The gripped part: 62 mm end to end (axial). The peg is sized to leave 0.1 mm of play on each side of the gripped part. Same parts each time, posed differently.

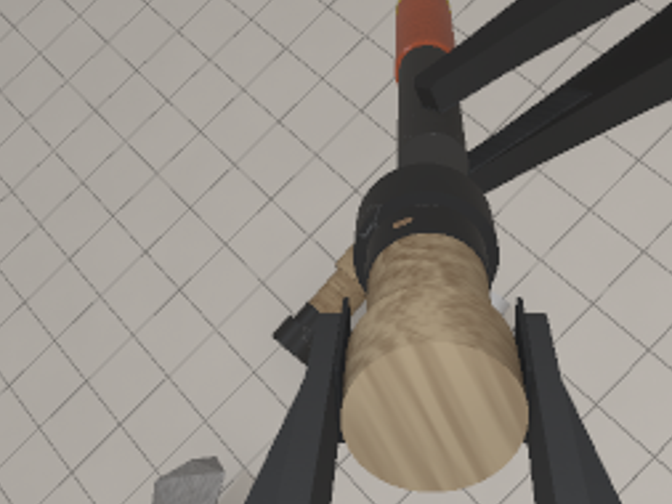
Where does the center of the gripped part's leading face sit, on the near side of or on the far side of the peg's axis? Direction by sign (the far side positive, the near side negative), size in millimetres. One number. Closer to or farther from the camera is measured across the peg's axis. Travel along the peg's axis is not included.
-2
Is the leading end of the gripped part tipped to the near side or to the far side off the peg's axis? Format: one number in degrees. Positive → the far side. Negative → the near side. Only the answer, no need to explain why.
2
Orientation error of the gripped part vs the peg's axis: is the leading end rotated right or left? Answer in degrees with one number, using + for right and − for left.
0
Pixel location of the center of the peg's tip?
[432, 166]
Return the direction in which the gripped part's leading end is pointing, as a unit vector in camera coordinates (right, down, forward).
[-0.04, -0.52, 0.85]
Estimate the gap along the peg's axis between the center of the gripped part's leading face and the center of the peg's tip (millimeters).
32 mm

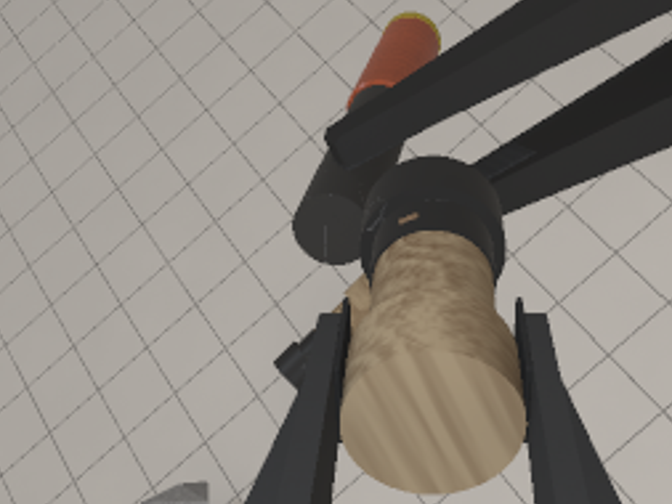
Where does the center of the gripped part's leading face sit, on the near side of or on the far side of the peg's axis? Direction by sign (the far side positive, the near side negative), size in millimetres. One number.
-11
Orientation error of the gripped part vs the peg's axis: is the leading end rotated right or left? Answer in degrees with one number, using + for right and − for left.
-6
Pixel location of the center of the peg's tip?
[331, 230]
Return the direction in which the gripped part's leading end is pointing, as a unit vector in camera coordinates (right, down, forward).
[-0.01, -0.56, 0.83]
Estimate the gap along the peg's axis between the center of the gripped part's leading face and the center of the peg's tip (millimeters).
3 mm

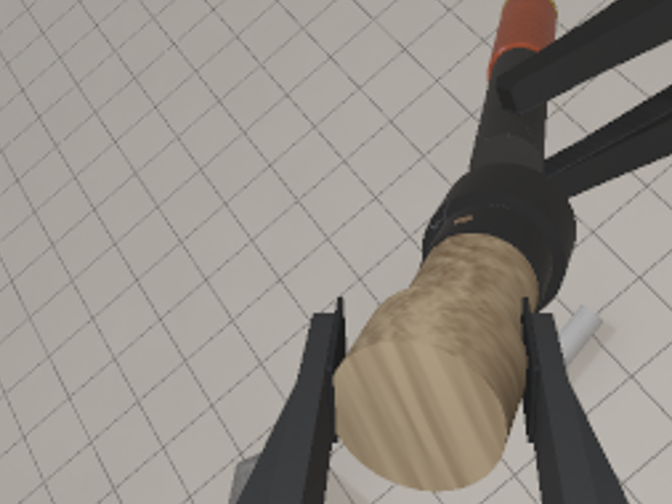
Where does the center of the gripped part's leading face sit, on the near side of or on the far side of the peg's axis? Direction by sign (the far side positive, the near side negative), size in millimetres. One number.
0
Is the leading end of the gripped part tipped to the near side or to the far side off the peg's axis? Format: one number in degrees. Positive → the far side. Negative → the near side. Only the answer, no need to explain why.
0
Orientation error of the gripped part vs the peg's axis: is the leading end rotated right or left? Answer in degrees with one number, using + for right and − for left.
9
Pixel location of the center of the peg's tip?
[505, 169]
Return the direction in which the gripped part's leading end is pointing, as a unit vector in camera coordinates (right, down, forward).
[0.26, -0.52, 0.81]
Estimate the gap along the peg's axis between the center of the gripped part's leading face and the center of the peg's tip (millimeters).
28 mm

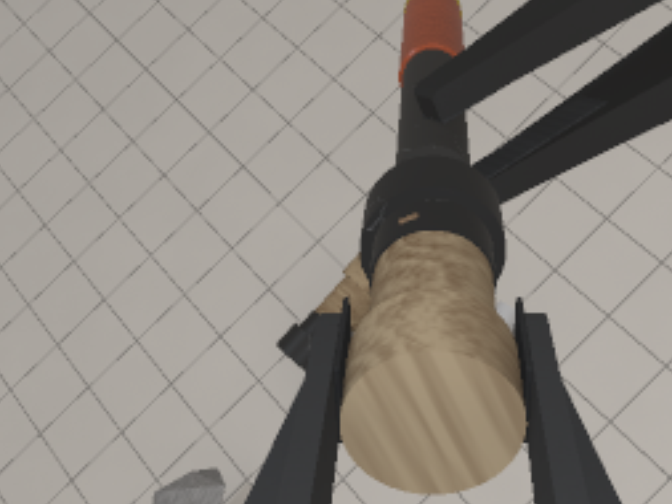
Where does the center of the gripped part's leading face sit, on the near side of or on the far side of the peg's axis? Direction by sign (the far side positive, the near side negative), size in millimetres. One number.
0
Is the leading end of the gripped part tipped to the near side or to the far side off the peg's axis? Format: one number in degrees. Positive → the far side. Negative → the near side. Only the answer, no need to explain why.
0
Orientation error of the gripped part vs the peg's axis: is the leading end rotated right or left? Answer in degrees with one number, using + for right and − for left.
0
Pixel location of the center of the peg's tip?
[432, 181]
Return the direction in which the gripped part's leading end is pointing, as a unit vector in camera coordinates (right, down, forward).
[-0.01, -0.56, 0.83]
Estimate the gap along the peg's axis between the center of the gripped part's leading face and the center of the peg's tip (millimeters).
17 mm

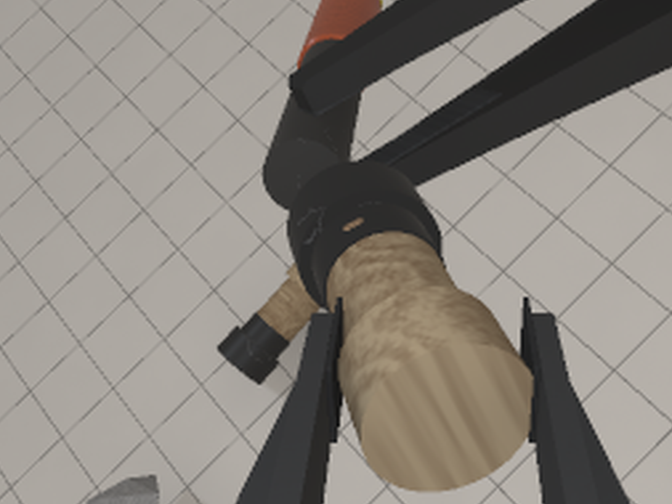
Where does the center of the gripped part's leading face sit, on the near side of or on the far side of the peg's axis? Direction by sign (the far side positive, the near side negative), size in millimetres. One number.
3
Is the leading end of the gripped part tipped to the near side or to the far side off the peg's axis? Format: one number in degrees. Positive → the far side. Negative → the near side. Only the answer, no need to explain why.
5
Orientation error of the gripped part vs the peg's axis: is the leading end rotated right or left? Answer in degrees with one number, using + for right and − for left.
-16
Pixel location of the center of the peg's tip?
[303, 177]
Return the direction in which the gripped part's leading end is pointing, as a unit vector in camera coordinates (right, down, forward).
[-0.29, -0.53, 0.80]
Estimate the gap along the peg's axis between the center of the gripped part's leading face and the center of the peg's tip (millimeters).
8 mm

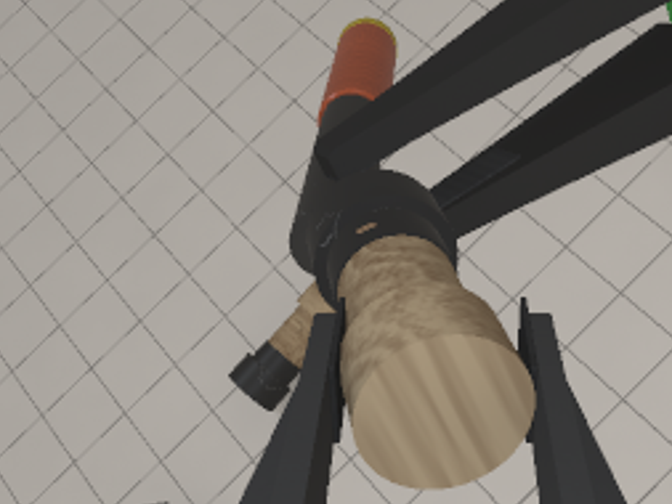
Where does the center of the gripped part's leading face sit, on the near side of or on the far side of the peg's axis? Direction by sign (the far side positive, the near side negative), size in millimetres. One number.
-6
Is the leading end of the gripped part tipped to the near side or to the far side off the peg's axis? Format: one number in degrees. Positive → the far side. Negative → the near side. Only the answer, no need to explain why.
6
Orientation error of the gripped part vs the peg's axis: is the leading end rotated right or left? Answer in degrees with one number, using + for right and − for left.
-11
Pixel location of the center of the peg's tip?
[329, 245]
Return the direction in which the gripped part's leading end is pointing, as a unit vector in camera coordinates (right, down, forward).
[-0.22, -0.49, 0.85]
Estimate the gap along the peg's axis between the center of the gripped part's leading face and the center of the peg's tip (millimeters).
3 mm

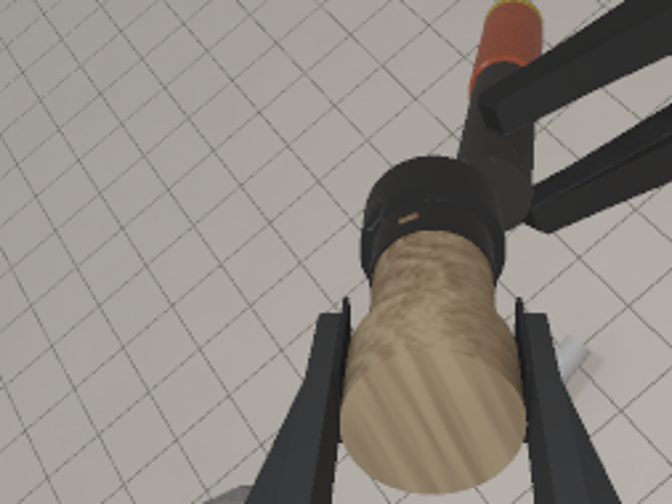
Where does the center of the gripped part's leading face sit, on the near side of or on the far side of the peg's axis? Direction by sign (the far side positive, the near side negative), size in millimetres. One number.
5
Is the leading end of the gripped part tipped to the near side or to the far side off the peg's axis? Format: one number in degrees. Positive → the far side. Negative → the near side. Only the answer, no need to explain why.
-1
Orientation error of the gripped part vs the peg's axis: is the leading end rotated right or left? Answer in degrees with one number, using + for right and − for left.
-7
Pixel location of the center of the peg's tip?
[489, 197]
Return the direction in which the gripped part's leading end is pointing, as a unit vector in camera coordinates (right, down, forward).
[-0.01, -0.56, 0.83]
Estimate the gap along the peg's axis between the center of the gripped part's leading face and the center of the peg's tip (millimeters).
3 mm

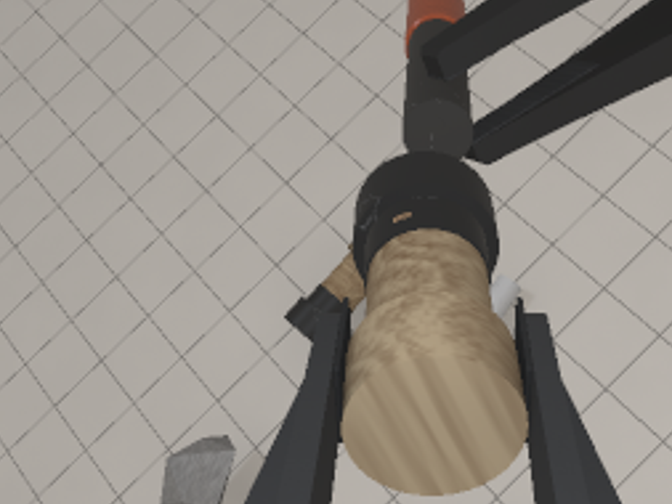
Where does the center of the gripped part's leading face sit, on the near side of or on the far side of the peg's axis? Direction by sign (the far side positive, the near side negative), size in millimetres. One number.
1
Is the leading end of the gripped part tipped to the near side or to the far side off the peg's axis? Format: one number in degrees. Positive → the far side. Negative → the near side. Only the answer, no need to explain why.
-2
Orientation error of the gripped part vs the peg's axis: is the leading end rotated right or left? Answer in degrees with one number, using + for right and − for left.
-2
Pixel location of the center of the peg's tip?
[437, 134]
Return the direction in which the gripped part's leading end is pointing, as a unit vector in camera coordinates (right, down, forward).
[-0.04, -0.58, 0.81]
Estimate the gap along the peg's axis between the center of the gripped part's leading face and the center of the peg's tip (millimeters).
38 mm
